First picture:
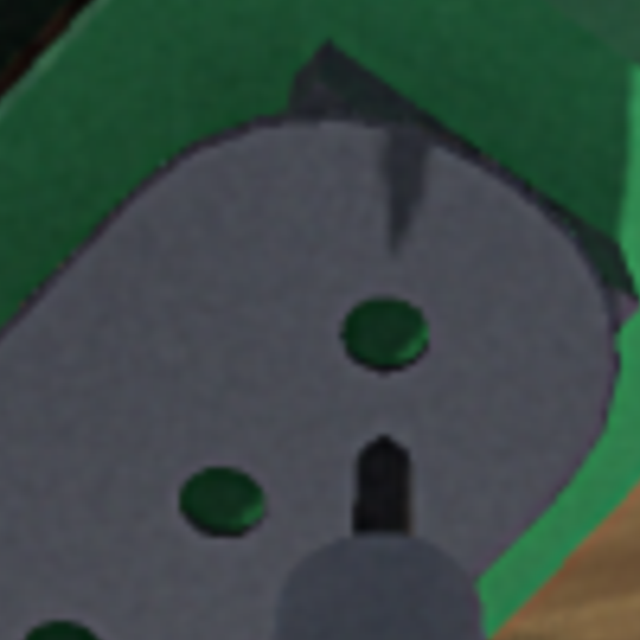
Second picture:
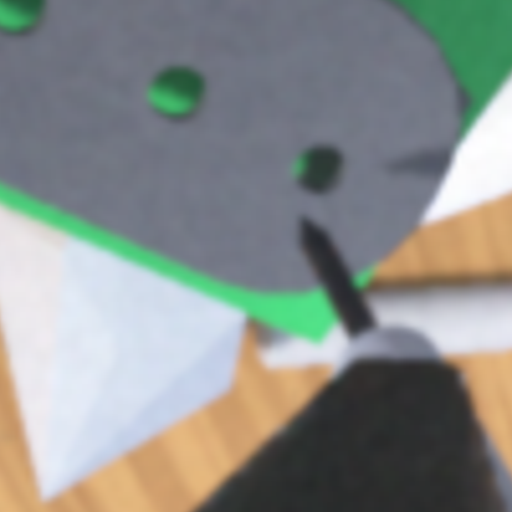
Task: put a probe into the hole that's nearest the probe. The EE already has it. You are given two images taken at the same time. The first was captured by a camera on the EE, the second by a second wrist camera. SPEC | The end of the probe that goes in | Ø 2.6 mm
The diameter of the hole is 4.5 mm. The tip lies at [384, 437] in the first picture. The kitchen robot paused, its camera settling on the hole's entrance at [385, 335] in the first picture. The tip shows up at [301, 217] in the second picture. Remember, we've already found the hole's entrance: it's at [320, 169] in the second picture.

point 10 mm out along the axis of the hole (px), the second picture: [355, 228]
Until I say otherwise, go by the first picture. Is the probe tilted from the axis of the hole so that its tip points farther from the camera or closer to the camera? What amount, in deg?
0°
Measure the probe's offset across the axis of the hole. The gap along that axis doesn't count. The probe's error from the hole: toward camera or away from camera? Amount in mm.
Away from camera, 3.5 mm.
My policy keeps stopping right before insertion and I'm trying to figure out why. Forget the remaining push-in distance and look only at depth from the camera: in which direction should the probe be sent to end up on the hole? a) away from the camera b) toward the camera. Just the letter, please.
b
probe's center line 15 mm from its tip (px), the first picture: [381, 548]
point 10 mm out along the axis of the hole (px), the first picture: [383, 395]
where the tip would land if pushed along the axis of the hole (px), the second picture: [279, 176]
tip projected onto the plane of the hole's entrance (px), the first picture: [385, 393]
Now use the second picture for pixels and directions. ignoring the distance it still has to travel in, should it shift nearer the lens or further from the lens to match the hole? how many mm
further from the lens, 1.2 mm
